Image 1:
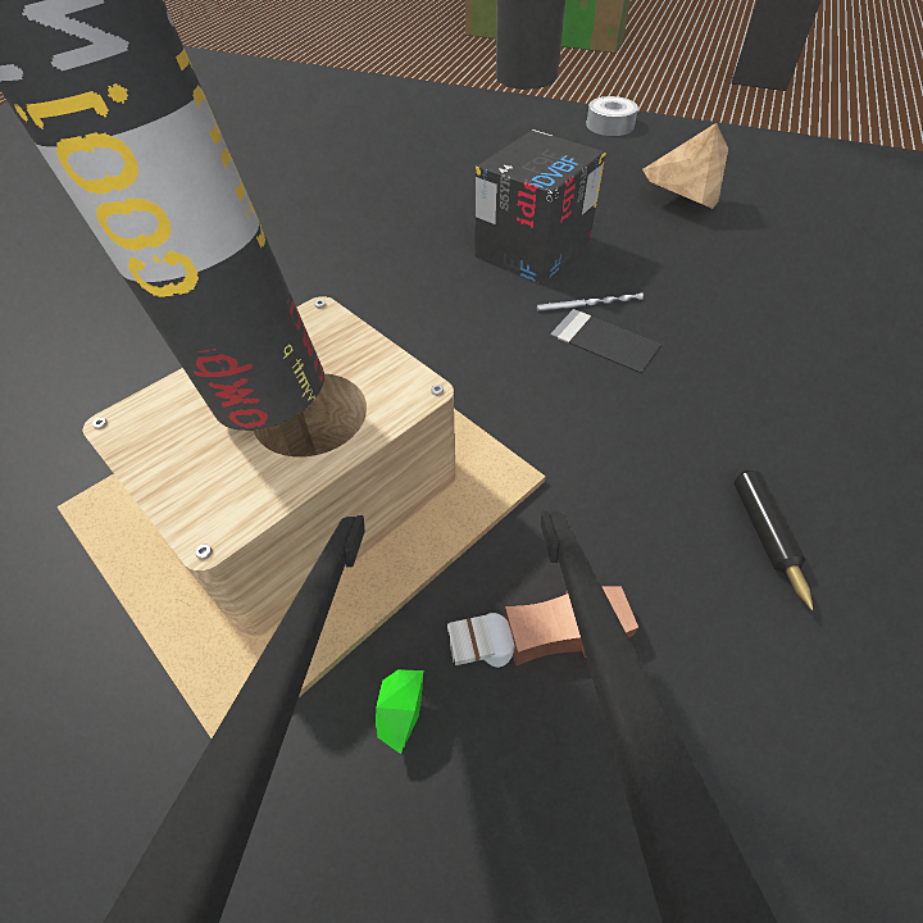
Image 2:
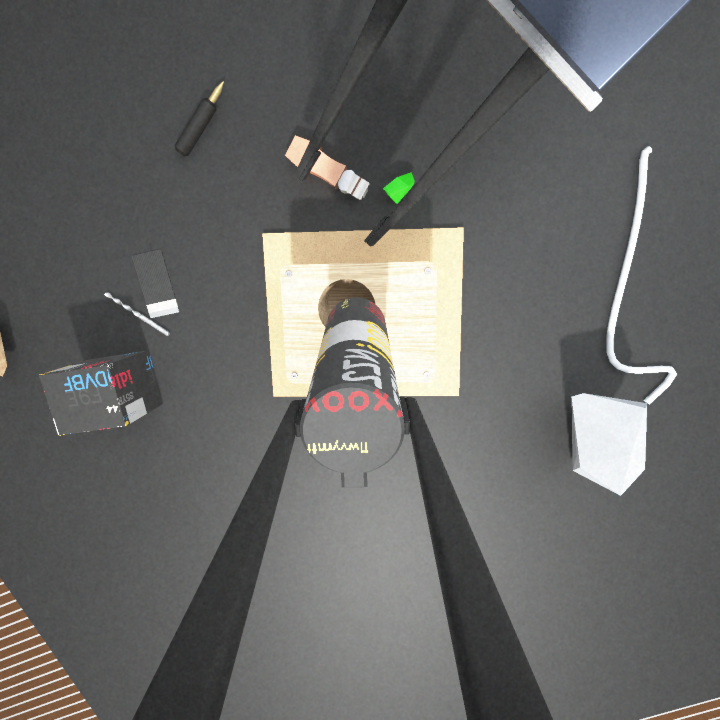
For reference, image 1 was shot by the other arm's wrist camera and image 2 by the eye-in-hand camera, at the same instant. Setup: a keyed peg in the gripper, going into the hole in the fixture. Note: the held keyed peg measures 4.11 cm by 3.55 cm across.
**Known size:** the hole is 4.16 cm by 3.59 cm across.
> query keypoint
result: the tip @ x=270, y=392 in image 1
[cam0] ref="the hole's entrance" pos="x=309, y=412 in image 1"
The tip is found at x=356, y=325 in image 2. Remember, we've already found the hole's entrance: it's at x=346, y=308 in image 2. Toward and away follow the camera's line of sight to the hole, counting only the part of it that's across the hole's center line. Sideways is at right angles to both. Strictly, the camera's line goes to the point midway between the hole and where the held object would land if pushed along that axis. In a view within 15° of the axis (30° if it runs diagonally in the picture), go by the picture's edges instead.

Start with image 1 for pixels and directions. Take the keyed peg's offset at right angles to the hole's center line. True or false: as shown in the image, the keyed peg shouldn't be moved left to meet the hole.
True
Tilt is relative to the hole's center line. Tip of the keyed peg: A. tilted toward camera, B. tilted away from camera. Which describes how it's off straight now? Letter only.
A
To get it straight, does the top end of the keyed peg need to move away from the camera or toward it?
Toward
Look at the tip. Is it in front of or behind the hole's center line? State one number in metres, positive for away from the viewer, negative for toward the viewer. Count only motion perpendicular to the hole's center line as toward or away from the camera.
0.007
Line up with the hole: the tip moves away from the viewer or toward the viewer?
toward
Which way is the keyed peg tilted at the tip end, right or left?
Right
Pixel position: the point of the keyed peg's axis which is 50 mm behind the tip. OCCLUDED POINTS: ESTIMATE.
x=188, y=240
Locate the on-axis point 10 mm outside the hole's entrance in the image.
x=302, y=390
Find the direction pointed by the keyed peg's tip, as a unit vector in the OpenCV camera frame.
[0.17, 0.66, 0.73]
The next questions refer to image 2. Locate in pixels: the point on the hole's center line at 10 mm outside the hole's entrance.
x=345, y=310
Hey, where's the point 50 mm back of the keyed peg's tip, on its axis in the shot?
x=355, y=354
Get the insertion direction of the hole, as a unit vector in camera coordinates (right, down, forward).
[0.07, -0.21, 0.98]
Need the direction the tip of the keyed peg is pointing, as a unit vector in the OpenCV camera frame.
[0.00, -0.36, 0.93]
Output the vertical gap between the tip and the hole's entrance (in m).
0.006 m
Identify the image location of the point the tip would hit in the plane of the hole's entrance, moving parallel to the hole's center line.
x=357, y=324
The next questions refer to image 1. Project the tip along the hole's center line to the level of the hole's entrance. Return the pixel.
x=275, y=406
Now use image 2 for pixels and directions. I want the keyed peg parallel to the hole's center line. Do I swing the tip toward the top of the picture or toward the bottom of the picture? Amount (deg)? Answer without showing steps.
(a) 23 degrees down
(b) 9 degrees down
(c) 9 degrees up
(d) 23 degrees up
b
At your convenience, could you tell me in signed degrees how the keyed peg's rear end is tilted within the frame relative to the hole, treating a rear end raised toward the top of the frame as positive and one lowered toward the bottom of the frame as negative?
-9°
